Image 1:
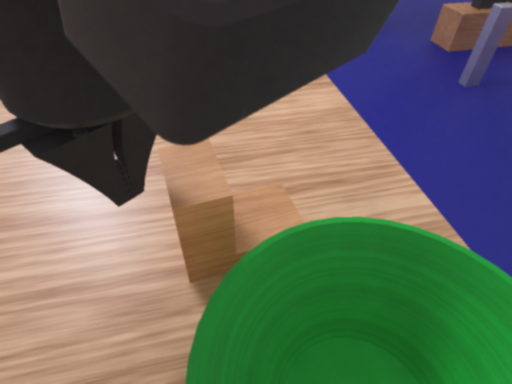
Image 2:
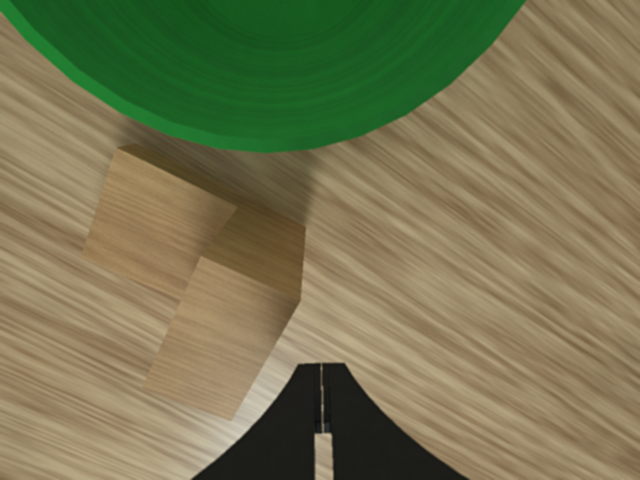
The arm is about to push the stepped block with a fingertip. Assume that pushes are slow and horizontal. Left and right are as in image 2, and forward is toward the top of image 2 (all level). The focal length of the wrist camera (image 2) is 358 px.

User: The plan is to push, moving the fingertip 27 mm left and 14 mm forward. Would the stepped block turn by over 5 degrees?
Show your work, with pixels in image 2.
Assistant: The push goes from (321, 367) to (241, 333).
In image 2, it goes mostly left.
The center of mass is at (216, 271). Projected to the push's height, it's at (191, 314).
The push's line passes through the center of mass.
Pushing left, through the center of mass, slides it with almost no turn.
Answer: No.

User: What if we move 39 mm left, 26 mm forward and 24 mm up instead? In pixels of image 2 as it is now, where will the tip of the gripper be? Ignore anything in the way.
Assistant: (174, 350)

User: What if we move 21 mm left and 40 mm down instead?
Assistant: (274, 307)

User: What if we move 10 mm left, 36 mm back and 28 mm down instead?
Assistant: (298, 390)

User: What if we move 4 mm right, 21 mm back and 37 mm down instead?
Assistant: (328, 349)
